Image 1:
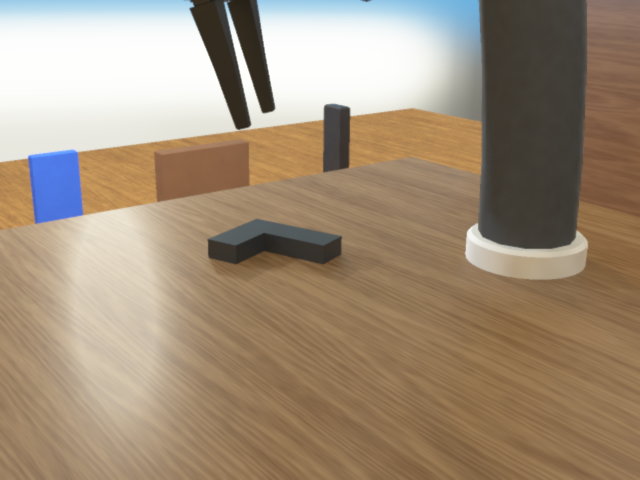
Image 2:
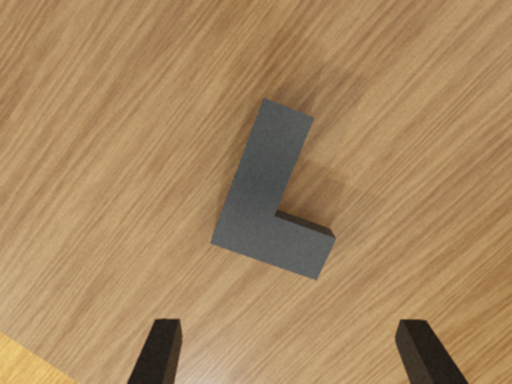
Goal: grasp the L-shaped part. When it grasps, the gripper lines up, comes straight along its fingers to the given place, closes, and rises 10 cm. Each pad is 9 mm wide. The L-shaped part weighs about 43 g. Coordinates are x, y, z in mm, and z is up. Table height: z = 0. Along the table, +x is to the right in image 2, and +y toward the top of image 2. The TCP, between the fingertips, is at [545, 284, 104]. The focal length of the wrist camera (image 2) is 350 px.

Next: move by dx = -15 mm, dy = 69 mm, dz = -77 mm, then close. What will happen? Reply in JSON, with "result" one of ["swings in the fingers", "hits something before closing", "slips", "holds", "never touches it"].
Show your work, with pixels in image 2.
Open fingertips: [174, 87] and [311, 88]
Their height above the table: 26 mm
Way in: clear.
Between the pads: nothing. They close 39 mm to the side of it.
Answer: {"result": "never touches it"}

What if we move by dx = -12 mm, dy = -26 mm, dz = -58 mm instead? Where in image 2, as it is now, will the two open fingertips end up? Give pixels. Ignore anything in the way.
[184, 298] and [318, 298]

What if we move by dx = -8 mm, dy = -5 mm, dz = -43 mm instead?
[184, 272] and [335, 272]

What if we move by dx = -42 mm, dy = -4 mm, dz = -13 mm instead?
[60, 314] and [250, 314]

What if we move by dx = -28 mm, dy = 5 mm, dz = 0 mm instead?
[81, 312] and [300, 313]
